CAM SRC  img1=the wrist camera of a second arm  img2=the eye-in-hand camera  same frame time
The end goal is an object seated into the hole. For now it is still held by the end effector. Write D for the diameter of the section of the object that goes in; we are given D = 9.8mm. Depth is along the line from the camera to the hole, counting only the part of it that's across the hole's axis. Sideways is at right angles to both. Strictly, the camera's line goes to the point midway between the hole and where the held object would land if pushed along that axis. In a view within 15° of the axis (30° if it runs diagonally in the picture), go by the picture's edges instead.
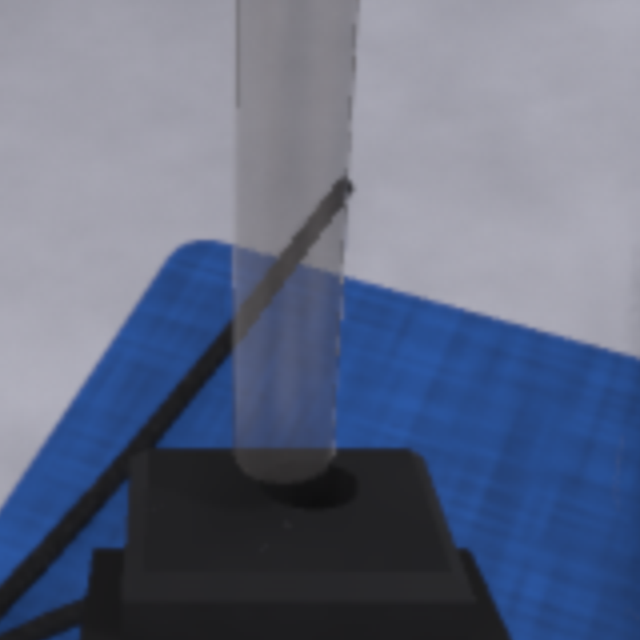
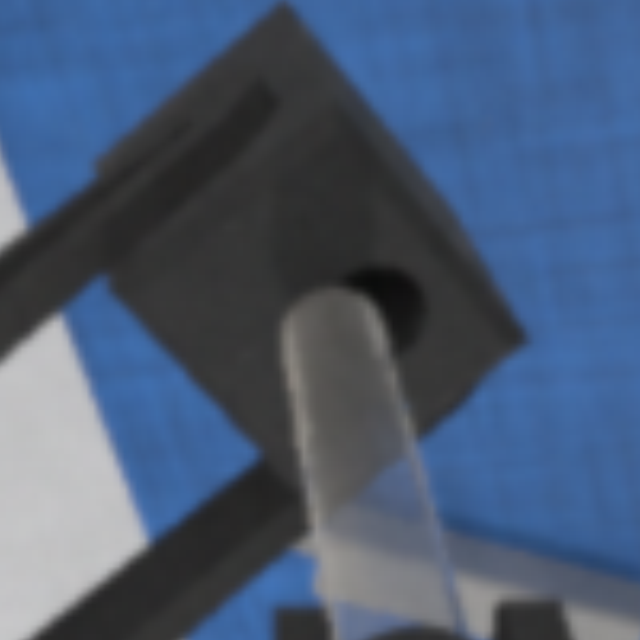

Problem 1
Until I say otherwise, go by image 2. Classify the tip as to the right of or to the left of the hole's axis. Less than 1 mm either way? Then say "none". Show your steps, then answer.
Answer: Tip at [331, 333], hole at [375, 314]
Gap along the axis ≈ 4.9 mm
Pushed straight in, it lands at [325, 315]
Its miss has a component of 47.4 px left
Scale that way ≈ 10.14 px/mm
Offset = 47.4 / 10.14 = 4.7 mm
Final answer: left

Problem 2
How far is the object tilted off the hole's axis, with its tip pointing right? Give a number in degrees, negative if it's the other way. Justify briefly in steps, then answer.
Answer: Tip at [331, 333]
50 mm back along its center line: [388, 586]
If it were straight, that would be at [421, 580]
The difference has a component of 32.9 px left
At about 13.32 px/mm, that's 32.9 / 13.32 = 2.5 mm
Its back end leans asin(2.5 / 50) = 3° that way, so its tip points right
Final answer: 3

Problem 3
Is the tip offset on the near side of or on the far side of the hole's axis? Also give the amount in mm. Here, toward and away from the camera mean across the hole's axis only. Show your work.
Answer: Image 2: tip at [331, 333], hole at [375, 314]
Image 1: tip at [283, 460], hole at [310, 484]
Let g be the gap along the axis, d the offset away from image 2's camera, and s the offset to the right in image 2
s ≈ -4.7 mm
In image 2 it looks 0.0 mm out along the axis: 0.39 g + 0.92 d + 0.03 s = 0.0
In image 1 it looks 2.3 mm out along the axis: 0.88 g - 0.09 d + 0.47 s = 2.3
Solving: g = 4.9 mm, d = -1.9 mm
Final answer: 1.9 mm to the near side
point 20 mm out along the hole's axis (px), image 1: [322, 300]
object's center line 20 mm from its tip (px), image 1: [288, 266]
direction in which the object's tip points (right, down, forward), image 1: [0.02, 0.82, 0.58]
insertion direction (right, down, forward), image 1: [0.00, 0.84, 0.54]
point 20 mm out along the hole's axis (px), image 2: [409, 394]
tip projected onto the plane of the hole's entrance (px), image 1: [280, 503]

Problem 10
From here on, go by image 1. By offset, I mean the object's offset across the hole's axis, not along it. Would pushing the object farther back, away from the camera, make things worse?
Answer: No

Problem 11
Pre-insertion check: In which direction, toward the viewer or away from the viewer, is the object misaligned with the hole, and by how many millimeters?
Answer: Toward the viewer, 4.2 mm
